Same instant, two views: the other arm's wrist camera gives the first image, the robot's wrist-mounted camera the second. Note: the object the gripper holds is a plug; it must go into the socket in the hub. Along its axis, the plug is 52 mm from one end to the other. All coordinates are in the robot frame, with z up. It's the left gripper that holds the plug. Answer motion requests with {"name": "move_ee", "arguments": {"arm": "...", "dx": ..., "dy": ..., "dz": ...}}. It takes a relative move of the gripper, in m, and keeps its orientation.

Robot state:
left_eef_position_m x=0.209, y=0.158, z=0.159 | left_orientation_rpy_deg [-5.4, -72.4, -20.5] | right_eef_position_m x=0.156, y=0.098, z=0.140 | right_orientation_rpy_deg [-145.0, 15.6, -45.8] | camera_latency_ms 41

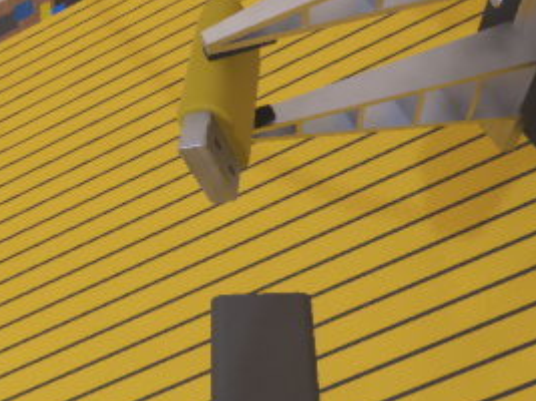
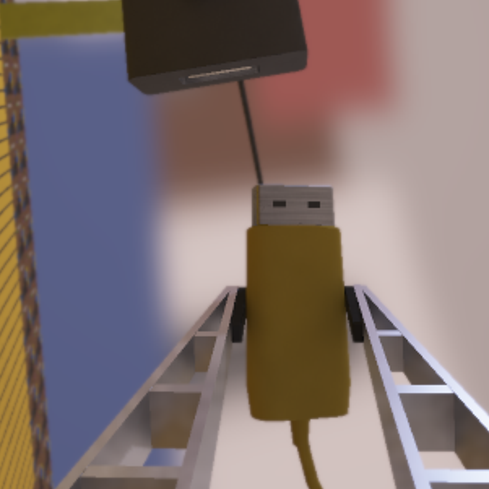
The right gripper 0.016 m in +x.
{"name": "move_ee", "arguments": {"arm": "right", "dx": 0.016, "dy": 0.000, "dz": 0.000}}
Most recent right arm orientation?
[-145.0, 15.6, -45.8]
